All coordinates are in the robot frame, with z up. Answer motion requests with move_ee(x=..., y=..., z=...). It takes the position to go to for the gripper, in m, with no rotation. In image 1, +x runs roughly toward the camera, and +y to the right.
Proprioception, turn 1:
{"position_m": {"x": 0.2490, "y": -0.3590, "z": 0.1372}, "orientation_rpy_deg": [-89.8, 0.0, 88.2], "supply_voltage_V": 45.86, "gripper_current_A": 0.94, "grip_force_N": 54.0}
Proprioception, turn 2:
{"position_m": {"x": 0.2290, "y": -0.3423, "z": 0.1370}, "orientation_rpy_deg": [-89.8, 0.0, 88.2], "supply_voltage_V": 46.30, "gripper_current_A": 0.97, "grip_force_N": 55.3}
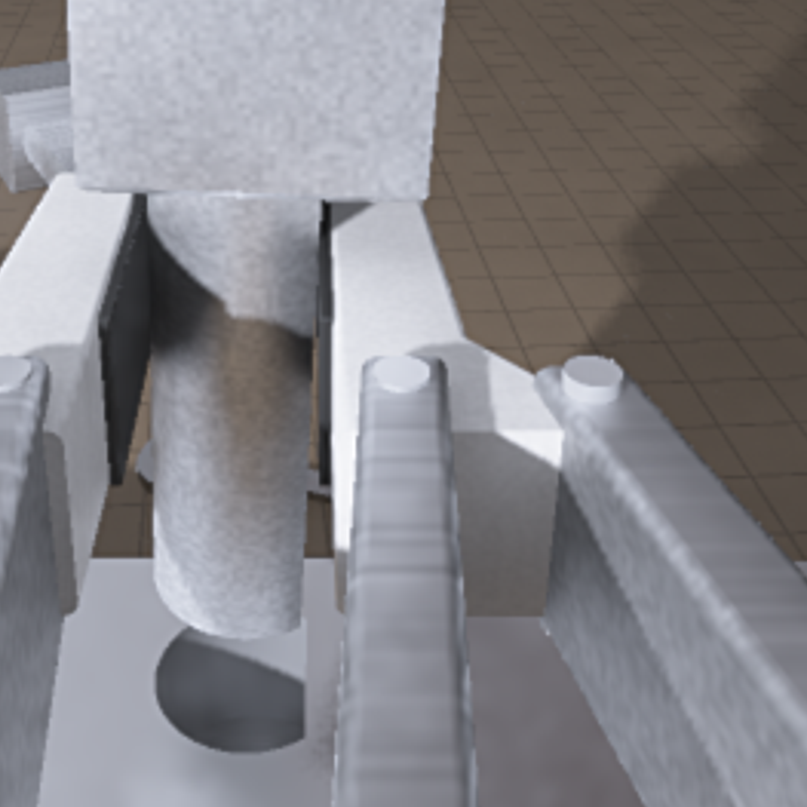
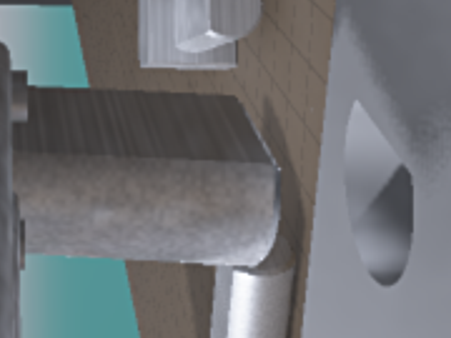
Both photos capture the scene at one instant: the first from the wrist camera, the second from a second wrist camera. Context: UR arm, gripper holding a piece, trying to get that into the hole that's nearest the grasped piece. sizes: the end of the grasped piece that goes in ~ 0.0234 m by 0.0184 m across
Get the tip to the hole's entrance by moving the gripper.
move_ee(x=0.2311, y=-0.3423, z=0.1224)

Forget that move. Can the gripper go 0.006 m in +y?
move_ee(x=0.2290, y=-0.3363, z=0.1370)
